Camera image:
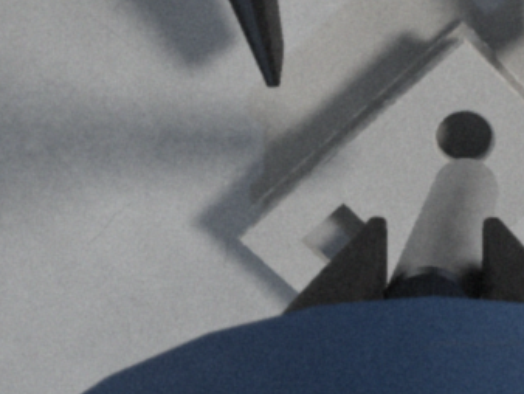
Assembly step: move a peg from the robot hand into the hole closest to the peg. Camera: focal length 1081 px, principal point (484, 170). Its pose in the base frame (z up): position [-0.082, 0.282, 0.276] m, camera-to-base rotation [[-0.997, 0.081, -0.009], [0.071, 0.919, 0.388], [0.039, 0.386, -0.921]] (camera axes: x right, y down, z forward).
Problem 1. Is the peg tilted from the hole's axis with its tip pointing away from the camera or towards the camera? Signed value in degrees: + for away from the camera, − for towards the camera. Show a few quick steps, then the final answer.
If it were straight, the peg would be seen about 24° from end-on
It's seen about 13° from end-on
Its rear end leans 24 - 13 = 11° towards the camera, so its tip points away from the camera
=> 11

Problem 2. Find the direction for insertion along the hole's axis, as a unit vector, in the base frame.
[0.00, 0.00, -1.00]

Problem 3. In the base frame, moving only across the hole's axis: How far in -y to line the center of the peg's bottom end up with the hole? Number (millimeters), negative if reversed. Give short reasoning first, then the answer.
Move right ≈ 0.3 mm, along [-1.00, 0.02, 0.00]
Move away from the camera ≈ 5.1 mm, along [0.02, 1.00, 0.00]
y: 0.3 × 0.02 + 5.1 × 1.0 = 5.1 mm
=> -5.1

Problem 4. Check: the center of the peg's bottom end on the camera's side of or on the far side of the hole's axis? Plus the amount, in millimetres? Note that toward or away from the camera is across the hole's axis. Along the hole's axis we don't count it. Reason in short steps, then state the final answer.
Tip at (465, 189), hole at (464, 138)
Gap along the axis ≈ 43.4 mm
Pushed straight in, it lands at (461, 120)
Its miss has a component of 18.9 px towards the camera
Scale that way ≈ 3.71 px/mm
Offset = 18.9 / 3.71 = 5.1 mm
=> camera's side, 5.1 mm

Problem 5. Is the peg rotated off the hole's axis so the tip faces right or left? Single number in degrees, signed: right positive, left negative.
4

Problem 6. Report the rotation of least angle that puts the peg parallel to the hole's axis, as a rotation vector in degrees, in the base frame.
[-11, -4, 0]

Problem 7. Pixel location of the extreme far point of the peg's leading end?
(467, 217)

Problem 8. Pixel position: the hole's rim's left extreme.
(435, 140)

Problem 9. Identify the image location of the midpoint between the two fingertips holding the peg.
(434, 266)

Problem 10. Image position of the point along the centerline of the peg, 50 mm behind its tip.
(446, 254)

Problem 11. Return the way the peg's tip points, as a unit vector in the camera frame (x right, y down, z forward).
[0.05, -0.20, 0.98]

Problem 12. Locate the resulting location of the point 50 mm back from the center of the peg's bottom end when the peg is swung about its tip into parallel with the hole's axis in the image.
(472, 306)

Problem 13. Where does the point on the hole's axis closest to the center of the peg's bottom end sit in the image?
(468, 211)
